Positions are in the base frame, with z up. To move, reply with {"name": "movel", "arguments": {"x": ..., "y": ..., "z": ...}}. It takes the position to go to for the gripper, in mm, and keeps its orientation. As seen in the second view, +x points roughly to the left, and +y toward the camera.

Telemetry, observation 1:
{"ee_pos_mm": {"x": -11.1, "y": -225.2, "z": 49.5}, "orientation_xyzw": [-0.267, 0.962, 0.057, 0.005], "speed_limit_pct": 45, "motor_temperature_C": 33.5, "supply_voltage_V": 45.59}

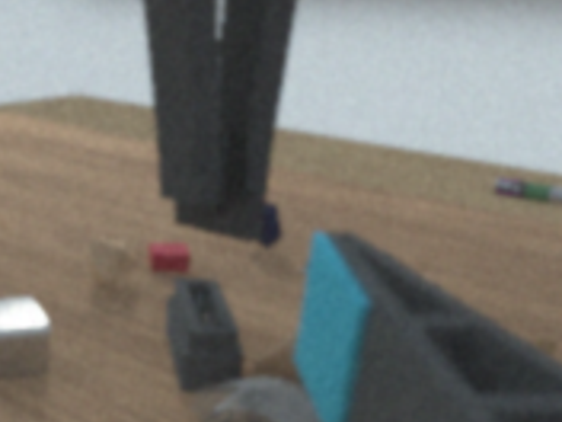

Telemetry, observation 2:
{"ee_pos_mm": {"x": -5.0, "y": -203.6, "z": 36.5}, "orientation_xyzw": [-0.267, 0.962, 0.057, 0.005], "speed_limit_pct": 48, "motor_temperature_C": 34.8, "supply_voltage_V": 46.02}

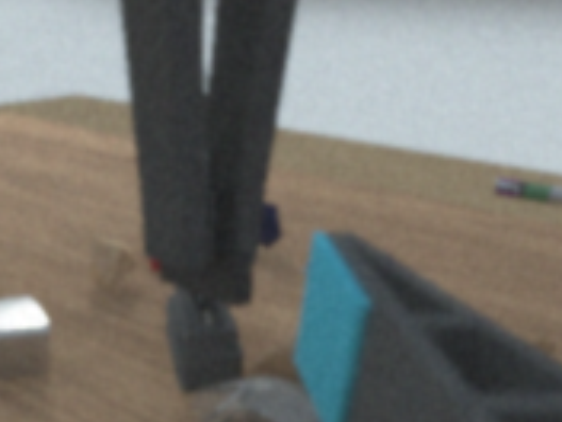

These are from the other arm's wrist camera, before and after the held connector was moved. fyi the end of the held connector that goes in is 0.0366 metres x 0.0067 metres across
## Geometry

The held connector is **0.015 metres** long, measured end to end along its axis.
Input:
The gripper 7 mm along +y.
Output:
{"name": "movel", "arguments": {"x": -5.0, "y": -196.6, "z": 36.5}}
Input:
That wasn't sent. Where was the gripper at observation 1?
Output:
{"x": -11.1, "y": -225.2, "z": 49.5}
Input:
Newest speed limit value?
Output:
48%
